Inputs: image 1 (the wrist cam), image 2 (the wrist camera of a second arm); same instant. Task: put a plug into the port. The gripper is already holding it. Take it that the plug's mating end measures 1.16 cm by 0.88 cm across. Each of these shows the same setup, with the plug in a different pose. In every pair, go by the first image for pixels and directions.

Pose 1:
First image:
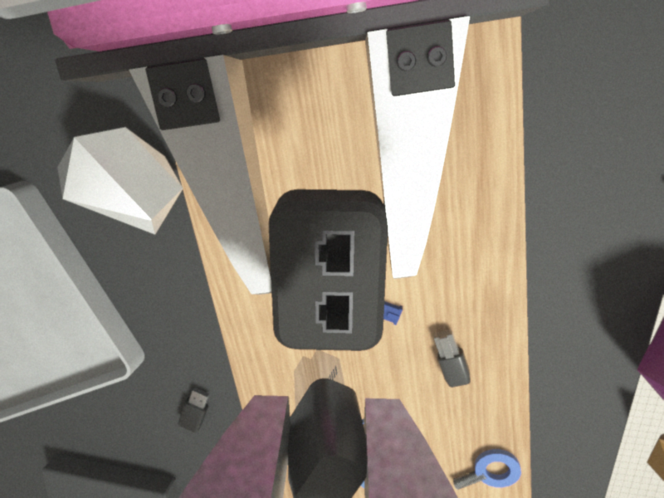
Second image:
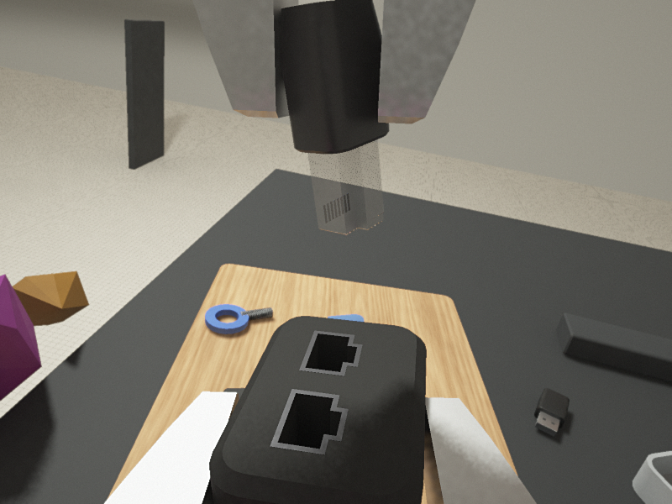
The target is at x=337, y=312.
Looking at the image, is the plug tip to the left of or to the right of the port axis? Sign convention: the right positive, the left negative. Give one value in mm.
-4.4
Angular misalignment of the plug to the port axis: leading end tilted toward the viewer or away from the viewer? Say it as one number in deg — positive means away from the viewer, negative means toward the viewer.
1
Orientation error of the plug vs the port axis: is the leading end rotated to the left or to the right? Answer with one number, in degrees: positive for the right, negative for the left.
-7
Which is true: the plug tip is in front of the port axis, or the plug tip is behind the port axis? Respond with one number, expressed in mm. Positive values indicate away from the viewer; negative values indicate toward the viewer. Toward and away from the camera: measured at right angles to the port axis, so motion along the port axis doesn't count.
0.4
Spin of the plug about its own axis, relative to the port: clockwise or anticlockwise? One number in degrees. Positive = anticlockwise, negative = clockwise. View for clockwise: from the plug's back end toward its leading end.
-29
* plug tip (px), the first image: x=317, y=370
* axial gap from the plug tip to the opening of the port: 30.7 mm

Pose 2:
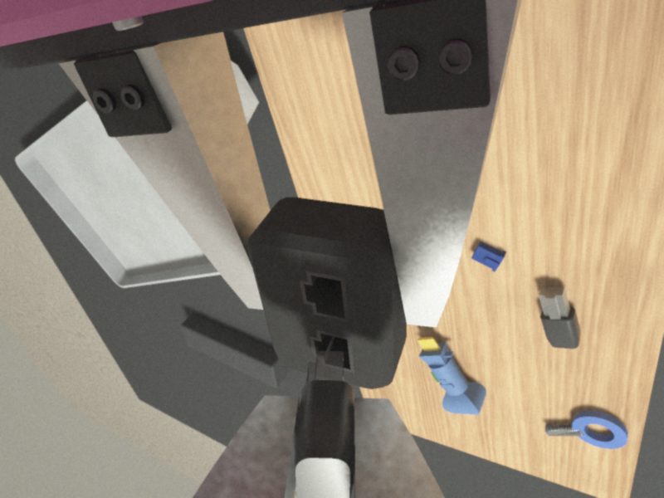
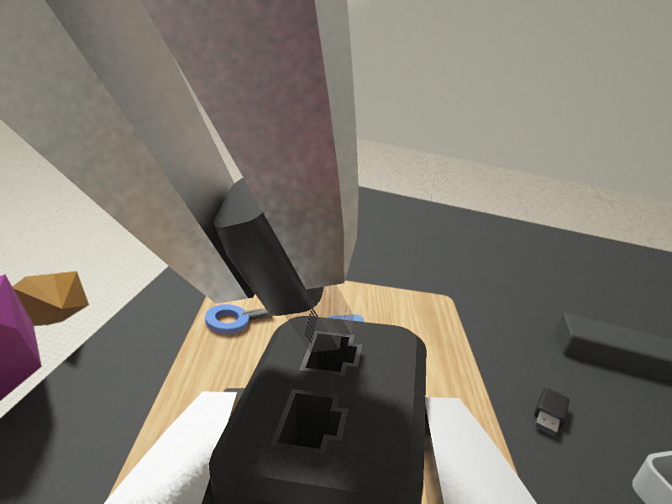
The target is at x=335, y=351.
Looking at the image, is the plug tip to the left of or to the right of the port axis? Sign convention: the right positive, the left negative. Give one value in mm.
0.7
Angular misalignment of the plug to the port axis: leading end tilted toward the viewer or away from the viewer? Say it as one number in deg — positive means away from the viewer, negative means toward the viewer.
24
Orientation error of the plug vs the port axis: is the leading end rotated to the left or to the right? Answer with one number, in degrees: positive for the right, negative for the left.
-12
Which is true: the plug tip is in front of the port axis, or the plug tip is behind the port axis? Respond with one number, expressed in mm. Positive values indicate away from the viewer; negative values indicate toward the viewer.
1.5
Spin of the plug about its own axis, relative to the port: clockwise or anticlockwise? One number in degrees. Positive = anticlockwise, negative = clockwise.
-2
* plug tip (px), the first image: x=330, y=370
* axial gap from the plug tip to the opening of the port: 4.8 mm

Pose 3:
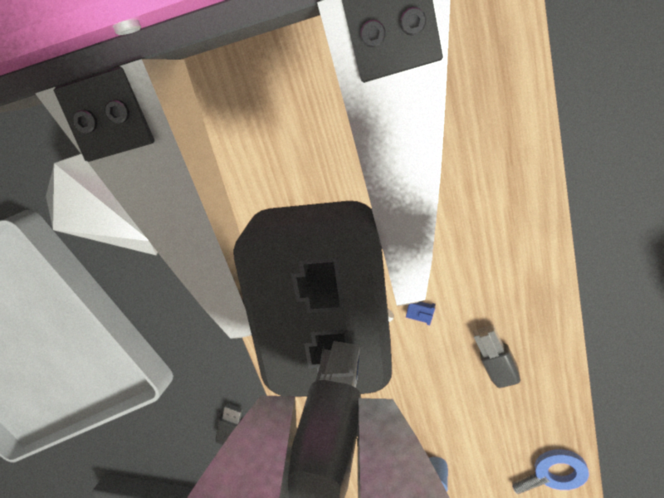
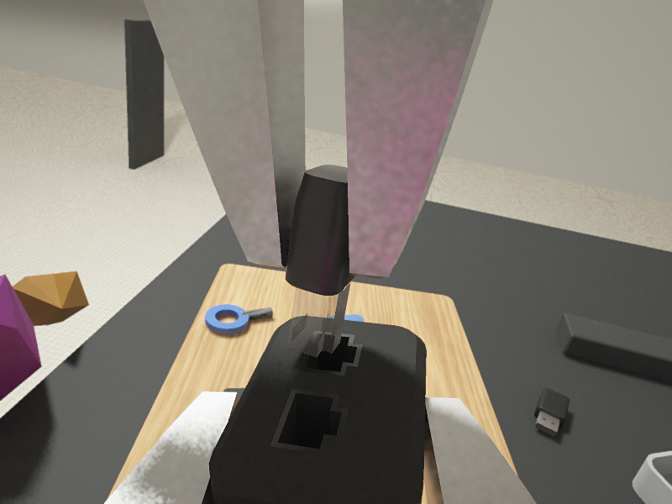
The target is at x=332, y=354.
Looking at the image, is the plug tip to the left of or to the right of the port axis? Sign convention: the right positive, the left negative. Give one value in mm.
3.5
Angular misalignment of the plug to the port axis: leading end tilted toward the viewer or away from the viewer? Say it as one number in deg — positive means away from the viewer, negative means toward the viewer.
-8
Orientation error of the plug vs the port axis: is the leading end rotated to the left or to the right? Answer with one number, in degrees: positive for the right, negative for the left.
6
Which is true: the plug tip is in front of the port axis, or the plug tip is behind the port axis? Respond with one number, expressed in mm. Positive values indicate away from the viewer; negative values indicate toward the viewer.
-0.6
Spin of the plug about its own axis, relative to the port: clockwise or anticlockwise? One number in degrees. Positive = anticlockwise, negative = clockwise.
-10
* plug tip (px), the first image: x=345, y=359
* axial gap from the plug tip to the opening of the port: 2.3 mm

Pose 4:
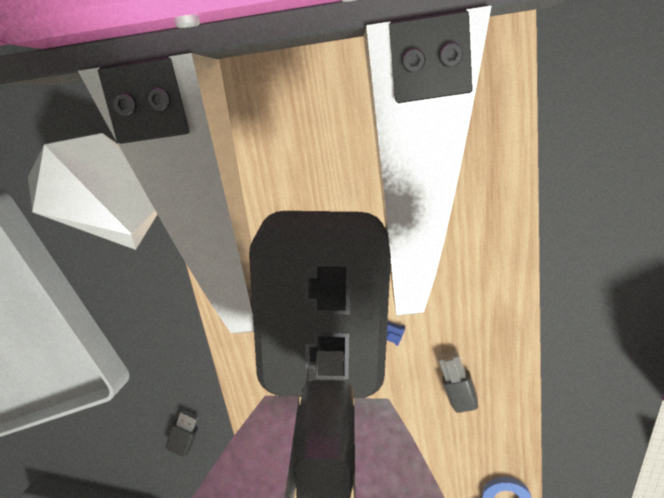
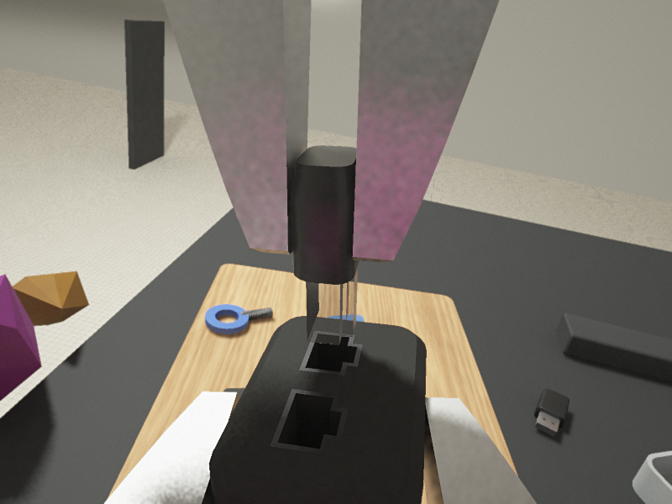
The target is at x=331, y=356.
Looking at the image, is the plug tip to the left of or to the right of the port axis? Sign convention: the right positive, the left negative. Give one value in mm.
0.0
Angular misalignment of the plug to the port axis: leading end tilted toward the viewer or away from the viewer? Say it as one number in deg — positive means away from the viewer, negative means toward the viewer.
0
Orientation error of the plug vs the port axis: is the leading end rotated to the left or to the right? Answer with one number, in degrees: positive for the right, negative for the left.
0
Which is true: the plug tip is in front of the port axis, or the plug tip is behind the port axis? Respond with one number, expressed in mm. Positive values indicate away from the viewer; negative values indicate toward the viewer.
0.0
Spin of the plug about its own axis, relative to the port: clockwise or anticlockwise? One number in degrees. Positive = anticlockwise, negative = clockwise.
0
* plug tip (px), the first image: x=330, y=370
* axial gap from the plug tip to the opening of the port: 6.2 mm

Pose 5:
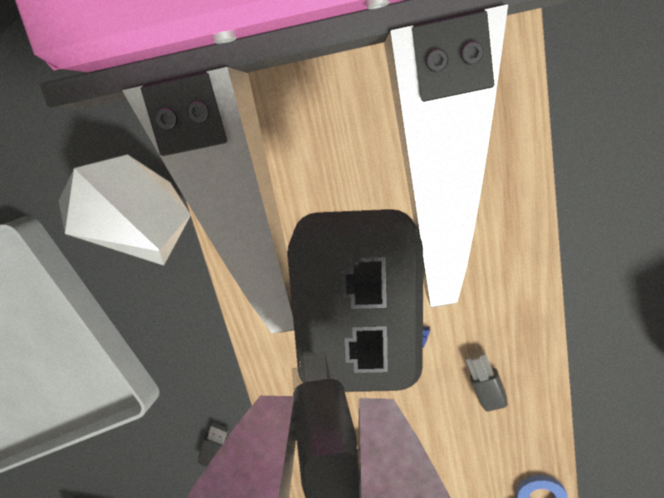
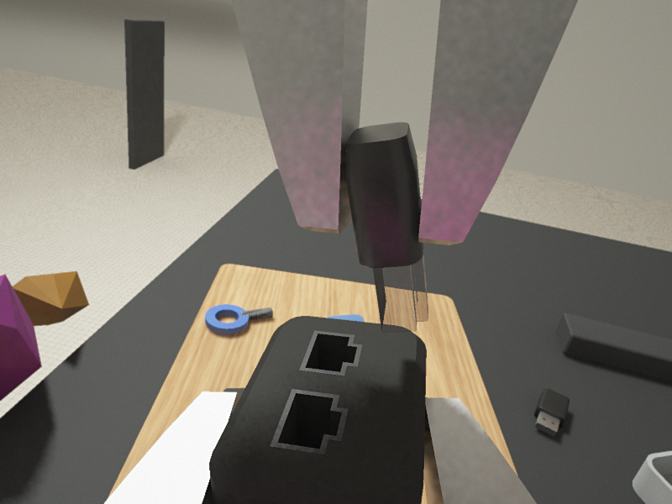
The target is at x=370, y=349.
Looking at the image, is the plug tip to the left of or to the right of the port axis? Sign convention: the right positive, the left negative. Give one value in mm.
-14.8
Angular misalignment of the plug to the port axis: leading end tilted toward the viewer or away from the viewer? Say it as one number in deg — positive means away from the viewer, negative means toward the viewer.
1
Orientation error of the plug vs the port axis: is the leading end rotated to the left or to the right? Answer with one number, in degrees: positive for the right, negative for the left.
-10
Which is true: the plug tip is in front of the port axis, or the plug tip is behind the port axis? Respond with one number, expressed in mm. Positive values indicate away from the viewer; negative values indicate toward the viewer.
0.5
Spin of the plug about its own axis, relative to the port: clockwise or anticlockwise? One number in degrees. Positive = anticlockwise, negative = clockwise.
1
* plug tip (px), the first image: x=313, y=373
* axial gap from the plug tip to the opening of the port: 11.3 mm
